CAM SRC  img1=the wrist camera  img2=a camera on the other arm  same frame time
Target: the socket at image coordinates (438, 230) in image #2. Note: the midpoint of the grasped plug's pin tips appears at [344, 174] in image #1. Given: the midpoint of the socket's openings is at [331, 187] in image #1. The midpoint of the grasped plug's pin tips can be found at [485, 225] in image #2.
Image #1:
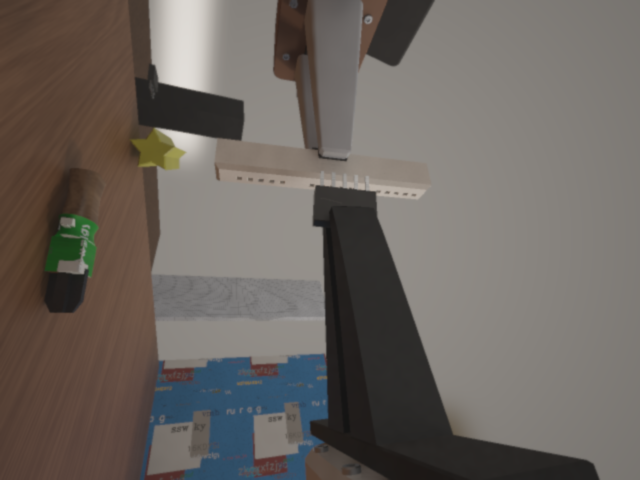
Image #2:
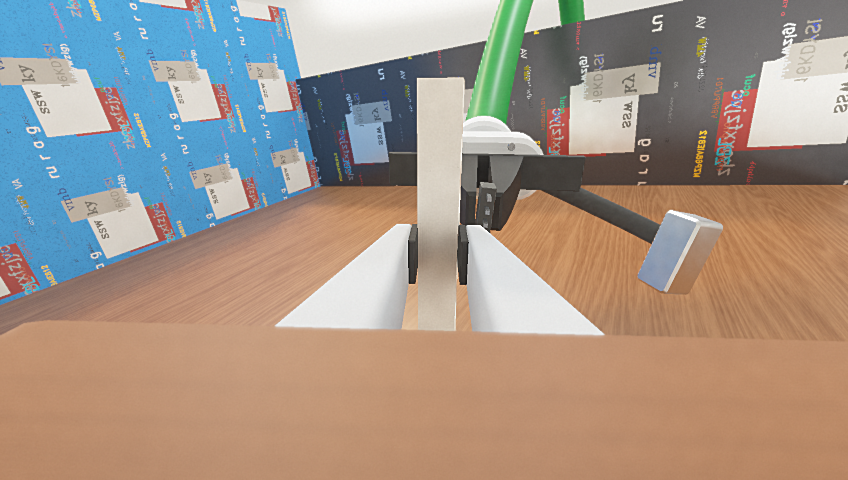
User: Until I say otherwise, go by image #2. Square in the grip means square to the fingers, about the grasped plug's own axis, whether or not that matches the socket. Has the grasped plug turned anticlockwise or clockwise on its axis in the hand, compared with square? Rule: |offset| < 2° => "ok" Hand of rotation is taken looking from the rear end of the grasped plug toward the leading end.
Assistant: Anticlockwise
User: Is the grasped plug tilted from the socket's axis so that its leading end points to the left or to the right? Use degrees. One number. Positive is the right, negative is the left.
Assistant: 1
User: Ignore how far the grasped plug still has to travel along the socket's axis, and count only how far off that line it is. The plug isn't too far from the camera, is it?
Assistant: No, it isn't.
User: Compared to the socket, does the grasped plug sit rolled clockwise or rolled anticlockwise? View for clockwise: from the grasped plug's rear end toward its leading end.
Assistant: Anticlockwise
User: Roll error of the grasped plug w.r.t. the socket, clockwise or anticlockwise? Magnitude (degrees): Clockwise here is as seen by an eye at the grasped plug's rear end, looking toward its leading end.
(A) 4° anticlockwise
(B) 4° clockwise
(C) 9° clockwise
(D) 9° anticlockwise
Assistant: A
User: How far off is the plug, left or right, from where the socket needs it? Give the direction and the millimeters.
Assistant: 17.6 mm right
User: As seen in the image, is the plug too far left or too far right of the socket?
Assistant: Too far right
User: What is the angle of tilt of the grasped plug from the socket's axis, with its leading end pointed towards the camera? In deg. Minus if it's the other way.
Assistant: 4
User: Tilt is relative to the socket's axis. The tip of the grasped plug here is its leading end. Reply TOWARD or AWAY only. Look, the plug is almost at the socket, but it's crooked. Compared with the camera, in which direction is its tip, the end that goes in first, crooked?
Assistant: TOWARD
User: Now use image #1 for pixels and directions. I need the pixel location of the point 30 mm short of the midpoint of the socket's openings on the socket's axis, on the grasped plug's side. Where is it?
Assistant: [335, 241]
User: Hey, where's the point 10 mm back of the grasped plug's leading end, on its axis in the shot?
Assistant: [344, 193]
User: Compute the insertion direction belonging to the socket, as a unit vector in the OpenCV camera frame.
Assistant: [-0.03, -0.90, 0.43]
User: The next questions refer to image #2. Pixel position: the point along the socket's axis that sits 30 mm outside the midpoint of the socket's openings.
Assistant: [444, 209]
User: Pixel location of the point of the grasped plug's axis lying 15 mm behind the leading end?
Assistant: [484, 217]
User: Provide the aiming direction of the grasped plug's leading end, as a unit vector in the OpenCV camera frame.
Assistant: [-0.12, 0.28, -0.95]
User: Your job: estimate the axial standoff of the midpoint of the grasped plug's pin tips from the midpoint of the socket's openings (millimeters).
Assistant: 5.0
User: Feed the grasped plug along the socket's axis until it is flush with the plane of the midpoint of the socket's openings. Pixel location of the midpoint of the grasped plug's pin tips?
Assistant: [486, 229]
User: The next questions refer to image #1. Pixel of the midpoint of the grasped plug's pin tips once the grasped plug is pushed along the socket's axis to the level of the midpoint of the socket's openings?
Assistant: [343, 165]
